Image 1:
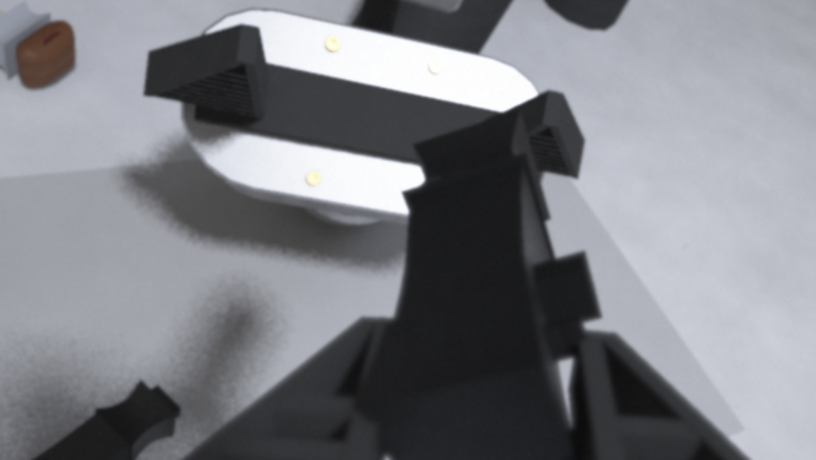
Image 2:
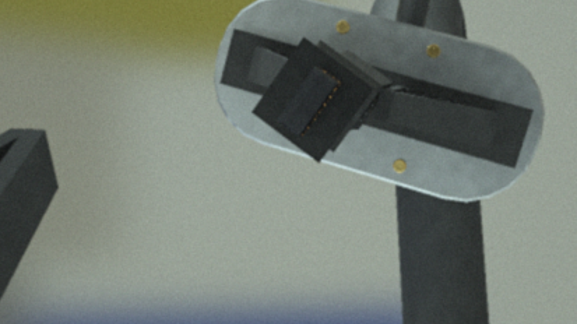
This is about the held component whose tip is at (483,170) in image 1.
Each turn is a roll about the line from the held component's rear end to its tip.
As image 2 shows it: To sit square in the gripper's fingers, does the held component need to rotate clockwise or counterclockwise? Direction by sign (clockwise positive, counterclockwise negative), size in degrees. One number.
-21
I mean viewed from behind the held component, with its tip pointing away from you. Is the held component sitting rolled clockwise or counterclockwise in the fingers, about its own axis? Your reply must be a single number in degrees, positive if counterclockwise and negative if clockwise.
+21
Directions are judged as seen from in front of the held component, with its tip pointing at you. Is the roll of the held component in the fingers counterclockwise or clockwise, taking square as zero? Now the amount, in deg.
21° clockwise
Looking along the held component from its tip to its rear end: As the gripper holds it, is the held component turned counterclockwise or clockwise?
Clockwise
